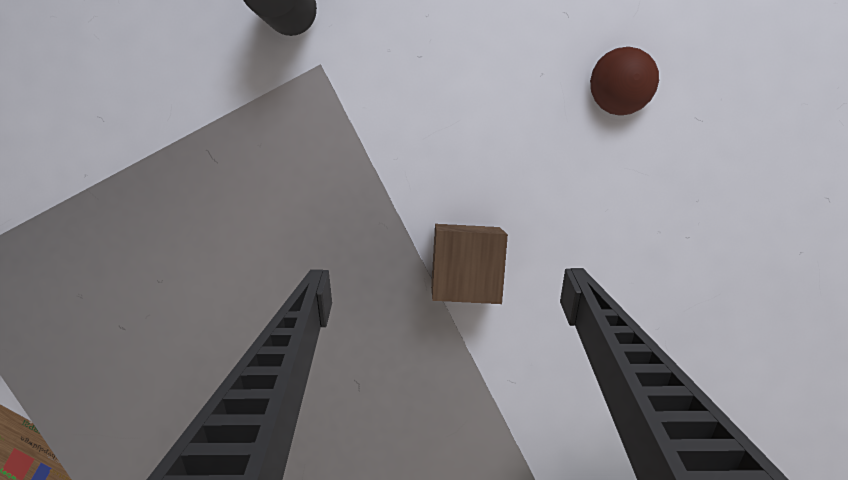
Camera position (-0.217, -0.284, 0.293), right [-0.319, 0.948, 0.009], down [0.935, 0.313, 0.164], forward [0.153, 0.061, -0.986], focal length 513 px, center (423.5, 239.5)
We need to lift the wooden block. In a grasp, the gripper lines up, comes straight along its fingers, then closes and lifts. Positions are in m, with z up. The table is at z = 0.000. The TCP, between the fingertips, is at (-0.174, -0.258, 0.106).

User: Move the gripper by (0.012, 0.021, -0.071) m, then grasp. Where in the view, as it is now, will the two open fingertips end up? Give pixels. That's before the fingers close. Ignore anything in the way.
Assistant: (387, 286) and (554, 285)

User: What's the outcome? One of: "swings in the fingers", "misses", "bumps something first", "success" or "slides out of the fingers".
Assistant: misses

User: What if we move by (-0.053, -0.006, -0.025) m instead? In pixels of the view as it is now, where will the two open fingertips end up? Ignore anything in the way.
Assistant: (364, 146) and (577, 145)

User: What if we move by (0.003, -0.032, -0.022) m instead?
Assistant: (263, 256) and (472, 255)

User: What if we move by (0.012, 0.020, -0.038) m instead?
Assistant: (379, 303) and (570, 302)

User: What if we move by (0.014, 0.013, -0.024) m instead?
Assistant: (359, 312) and (562, 311)
